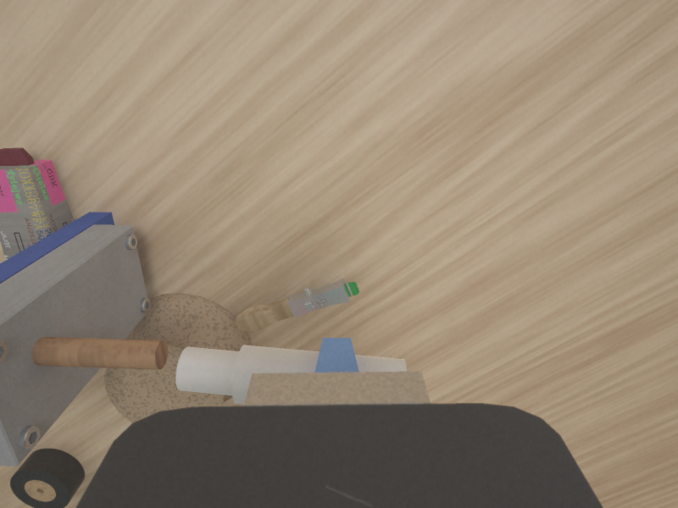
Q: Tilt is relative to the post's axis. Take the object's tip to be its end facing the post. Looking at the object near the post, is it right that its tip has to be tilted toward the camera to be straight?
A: No
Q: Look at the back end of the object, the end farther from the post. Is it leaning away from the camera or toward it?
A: Away
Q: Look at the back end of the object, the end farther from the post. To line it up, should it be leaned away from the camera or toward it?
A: Toward it
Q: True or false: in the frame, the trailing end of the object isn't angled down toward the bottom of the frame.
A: False
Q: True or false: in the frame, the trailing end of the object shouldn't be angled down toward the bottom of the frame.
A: True
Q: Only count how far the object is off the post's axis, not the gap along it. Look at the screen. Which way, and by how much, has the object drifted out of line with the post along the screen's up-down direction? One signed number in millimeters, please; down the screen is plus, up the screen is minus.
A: +3.7 mm
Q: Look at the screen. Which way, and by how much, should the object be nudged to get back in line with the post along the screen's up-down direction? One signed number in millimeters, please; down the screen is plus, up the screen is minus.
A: -3.7 mm
